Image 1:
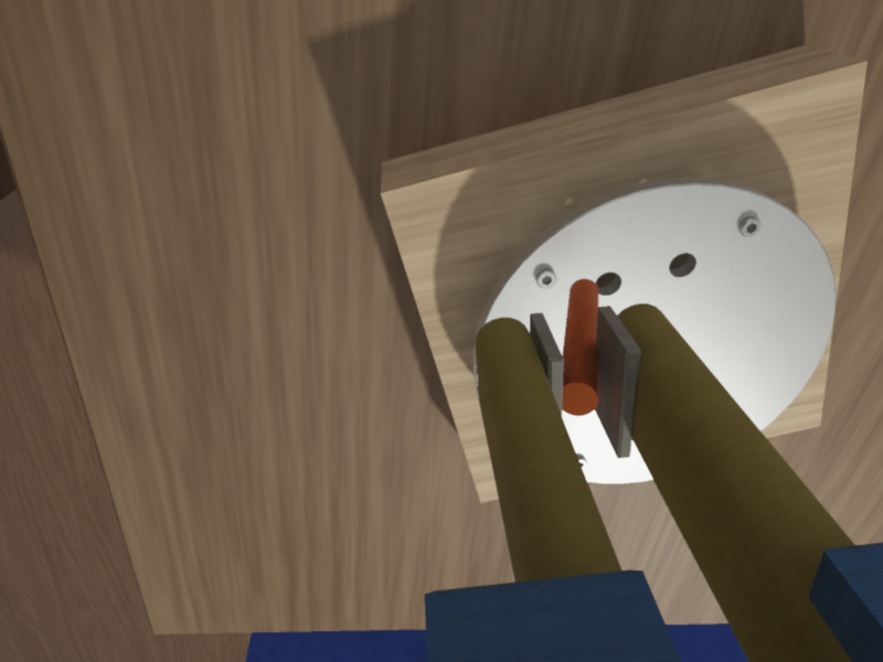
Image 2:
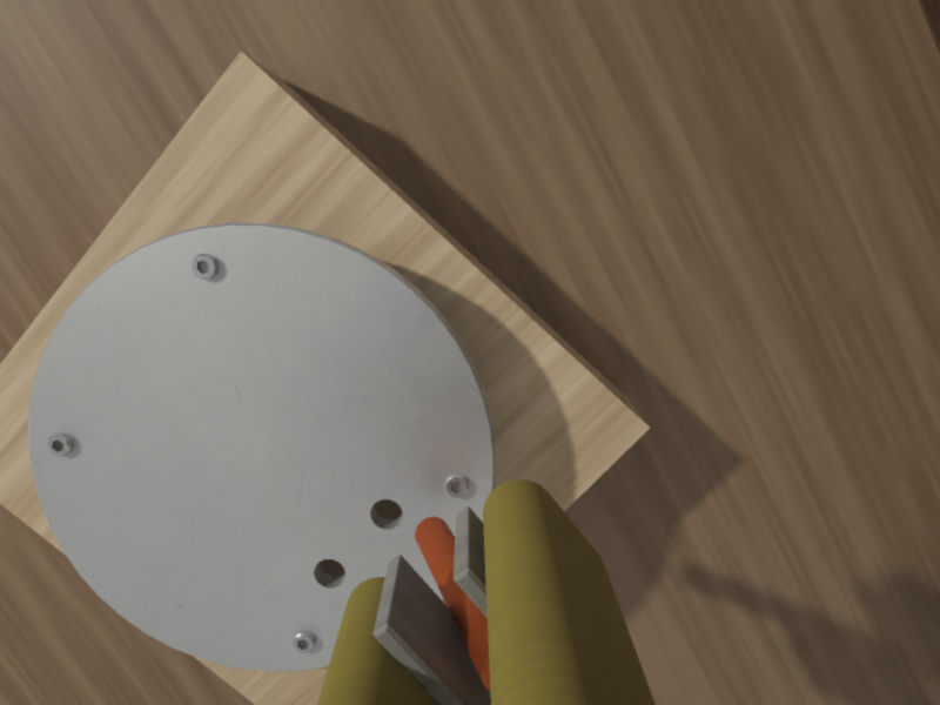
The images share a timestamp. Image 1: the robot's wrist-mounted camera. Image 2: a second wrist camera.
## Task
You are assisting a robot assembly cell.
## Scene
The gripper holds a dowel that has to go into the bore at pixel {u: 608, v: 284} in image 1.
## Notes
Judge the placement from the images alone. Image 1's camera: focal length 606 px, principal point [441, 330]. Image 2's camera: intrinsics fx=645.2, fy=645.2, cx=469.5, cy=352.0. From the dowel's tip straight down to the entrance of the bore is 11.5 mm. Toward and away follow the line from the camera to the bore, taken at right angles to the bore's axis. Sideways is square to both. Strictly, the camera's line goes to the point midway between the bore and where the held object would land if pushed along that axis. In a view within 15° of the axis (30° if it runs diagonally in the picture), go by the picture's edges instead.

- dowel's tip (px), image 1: [584, 292]
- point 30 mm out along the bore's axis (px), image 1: [650, 351]
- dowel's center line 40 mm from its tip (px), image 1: [578, 381]
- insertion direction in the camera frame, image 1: [-0.07, -0.54, 0.84]
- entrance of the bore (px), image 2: [386, 514]
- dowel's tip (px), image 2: [431, 533]
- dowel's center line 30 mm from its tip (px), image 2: [473, 608]
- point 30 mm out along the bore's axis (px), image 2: [356, 593]
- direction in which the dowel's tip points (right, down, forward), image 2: [-0.26, -0.10, 0.96]
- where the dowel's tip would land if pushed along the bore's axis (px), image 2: [437, 507]
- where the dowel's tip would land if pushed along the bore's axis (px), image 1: [571, 269]

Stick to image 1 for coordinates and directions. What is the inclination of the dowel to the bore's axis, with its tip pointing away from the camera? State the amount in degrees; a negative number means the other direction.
+14

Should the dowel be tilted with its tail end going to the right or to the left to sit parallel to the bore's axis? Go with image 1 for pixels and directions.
right

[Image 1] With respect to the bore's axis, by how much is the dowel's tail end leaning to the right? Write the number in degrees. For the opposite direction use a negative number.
-11

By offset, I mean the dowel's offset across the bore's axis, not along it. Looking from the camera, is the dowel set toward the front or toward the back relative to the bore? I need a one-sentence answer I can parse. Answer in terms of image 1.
It is set toward the front.

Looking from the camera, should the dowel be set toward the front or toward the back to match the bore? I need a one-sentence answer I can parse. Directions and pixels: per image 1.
It should be set toward the back.

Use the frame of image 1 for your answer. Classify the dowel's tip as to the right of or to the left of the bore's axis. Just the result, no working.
left
